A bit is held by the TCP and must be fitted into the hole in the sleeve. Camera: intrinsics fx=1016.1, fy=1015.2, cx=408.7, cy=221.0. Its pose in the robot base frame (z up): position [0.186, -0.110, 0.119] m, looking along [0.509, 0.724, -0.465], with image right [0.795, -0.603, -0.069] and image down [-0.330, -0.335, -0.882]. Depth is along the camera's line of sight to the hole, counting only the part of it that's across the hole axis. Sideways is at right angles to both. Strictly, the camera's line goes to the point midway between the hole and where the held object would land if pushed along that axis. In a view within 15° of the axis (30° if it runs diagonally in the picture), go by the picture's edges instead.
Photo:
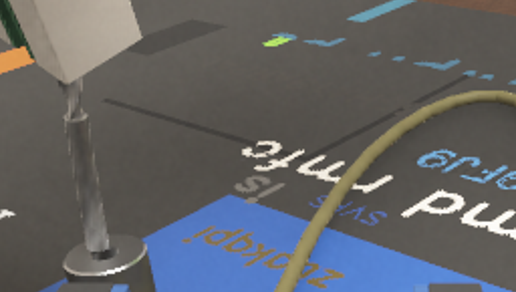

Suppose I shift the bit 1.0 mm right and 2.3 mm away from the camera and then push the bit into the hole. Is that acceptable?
Not yet. That move goes the wrong way. Swing the bit's top 3° left and 7° away from the camera, pivoting on its lower end. Shift the bit 1.0 mm right and 2.3 mm toward the camera. Then slide it straight in.
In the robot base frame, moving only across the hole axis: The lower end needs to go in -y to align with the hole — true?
Yes
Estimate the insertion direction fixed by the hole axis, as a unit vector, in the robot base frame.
[0.00, 0.00, -1.00]
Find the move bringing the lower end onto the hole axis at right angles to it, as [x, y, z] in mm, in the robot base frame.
[0.3, -2.5, 0.0]
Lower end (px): [98, 247]
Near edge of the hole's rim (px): [106, 258]
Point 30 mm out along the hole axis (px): [70, 108]
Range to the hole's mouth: 20.6 cm
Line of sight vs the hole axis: 63°
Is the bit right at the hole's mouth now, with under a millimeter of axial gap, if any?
Yes
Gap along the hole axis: 0.4 mm
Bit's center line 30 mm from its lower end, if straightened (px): [63, 103]
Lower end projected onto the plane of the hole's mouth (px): [98, 249]
